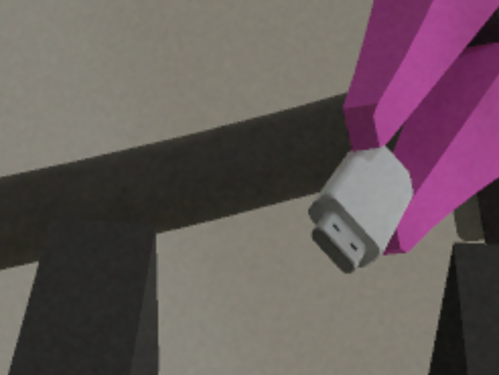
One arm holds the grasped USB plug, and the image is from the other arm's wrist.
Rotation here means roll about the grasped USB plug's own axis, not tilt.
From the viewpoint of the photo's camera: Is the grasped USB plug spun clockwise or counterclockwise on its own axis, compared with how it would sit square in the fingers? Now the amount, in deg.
31° counterclockwise

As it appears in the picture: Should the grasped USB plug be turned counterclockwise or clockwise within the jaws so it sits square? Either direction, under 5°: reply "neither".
Clockwise

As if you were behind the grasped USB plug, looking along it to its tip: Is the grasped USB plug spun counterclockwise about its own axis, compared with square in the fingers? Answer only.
No

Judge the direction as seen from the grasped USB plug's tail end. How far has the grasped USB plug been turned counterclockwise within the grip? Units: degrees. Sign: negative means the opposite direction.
-31
